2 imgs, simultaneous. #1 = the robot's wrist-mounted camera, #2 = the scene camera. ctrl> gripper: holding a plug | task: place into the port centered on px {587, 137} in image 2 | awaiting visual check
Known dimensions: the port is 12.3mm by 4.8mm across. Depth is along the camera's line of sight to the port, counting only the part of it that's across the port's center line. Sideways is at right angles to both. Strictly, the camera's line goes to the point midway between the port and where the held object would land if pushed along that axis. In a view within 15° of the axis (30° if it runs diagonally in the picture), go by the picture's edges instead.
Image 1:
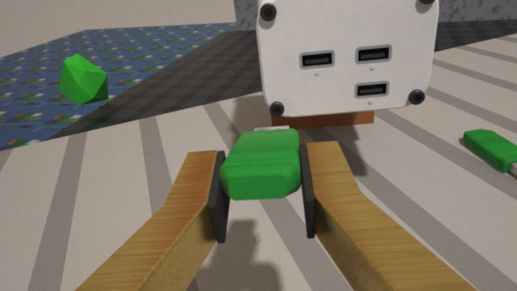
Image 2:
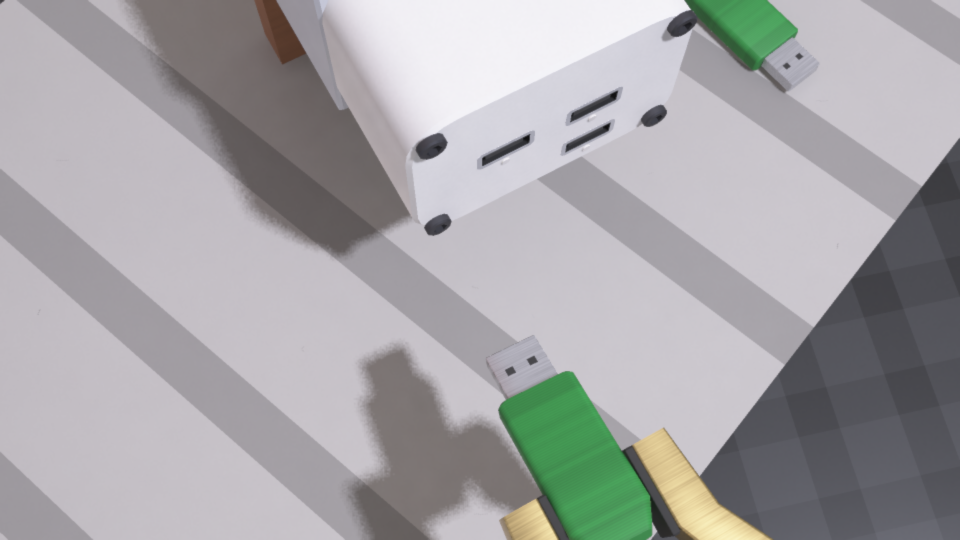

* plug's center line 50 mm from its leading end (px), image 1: (257, 187)
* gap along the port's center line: 38 mm
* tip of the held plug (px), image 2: (510, 350)
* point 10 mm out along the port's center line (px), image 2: (609, 170)

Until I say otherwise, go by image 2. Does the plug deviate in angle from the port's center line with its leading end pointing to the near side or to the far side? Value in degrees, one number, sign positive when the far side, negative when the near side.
15

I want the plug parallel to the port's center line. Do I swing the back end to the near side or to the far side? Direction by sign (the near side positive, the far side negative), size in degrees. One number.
-15
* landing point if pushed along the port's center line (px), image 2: (429, 212)
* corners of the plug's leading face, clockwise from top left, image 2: (484, 357), (533, 333), (535, 343), (487, 367)
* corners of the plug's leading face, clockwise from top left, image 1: (254, 127), (289, 125), (290, 138), (255, 140)

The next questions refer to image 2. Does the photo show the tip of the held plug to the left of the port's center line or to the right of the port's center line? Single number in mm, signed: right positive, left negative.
-40

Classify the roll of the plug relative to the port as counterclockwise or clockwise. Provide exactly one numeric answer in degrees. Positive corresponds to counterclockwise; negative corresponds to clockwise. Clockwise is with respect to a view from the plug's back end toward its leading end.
0

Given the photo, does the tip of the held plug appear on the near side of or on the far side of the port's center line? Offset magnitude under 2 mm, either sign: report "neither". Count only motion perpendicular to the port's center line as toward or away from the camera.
near side

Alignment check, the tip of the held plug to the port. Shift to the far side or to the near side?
far side
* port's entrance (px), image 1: (371, 89)
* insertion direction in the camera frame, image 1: [0.03, -0.49, 0.87]
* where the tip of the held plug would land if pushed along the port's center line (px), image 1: (272, 92)
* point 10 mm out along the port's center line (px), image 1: (377, 98)
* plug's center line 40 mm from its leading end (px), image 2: (599, 503)
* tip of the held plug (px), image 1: (272, 133)
